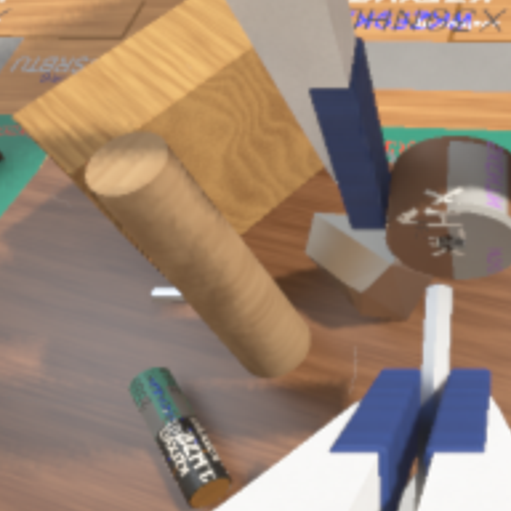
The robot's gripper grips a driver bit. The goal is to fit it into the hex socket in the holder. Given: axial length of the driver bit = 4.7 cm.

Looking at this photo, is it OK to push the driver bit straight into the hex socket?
Not yet. Shift the driver bit 1.6 mm right and 2.6 mm toward the camera. Then guide it straight in.
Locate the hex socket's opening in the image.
[449, 244]
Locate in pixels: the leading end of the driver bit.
[439, 289]
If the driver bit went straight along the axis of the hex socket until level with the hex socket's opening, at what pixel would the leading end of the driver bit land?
[441, 250]
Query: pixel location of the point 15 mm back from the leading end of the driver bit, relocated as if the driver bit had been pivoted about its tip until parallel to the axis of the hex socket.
[436, 359]
